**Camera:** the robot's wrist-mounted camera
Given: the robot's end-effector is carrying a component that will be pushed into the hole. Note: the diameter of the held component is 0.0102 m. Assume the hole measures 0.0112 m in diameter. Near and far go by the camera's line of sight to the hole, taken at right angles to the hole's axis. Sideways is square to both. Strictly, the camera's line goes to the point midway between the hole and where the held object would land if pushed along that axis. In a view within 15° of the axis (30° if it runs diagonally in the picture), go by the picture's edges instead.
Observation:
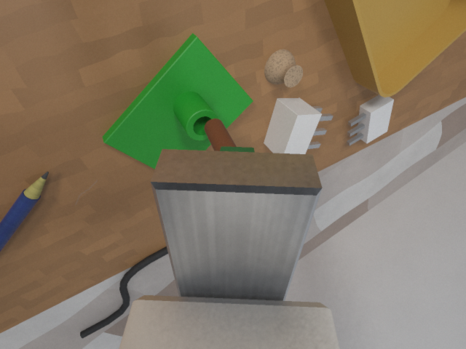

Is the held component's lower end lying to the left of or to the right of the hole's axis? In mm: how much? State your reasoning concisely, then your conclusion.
Tip at (213, 127), hole at (203, 126)
Gap along the axis ≈ 3.2 mm
Pushed straight in, it lands at (211, 124)
Its miss has a component of 7.6 px right
Scale that way ≈ 1.91 px/mm
Offset = 7.6 / 1.91 = 4.0 mm
So: right, 4.0 mm

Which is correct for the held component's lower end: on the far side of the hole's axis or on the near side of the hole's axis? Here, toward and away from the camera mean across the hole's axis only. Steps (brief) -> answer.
Tip at (213, 127), hole at (203, 126)
Gap along the axis ≈ 3.2 mm
Pushed straight in, it lands at (211, 124)
Its miss has a component of 3.5 px to the far side
Scale that way ≈ 1.54 px/mm
Offset = 3.5 / 1.54 = 2.3 mm
So: far side

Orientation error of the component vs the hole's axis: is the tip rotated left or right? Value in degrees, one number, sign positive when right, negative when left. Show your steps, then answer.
Tip at (213, 127)
10 mm back along its center line: (219, 137)
If it were straight, that would be at (221, 137)
The difference has a component of 2.2 px left
At about 2.03 px/mm, that's 2.2 / 2.03 = 1.1 mm
Its rear end leans asin(1.1 / 10) = 6° that way, so its tip points right
So: 6
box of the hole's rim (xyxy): [193, 116, 213, 135]
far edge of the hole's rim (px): (208, 132)
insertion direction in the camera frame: [-0.44, -0.61, 0.66]
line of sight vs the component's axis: 36°
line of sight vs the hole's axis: 37°
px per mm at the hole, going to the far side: 1.6
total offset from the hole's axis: 4.6 mm
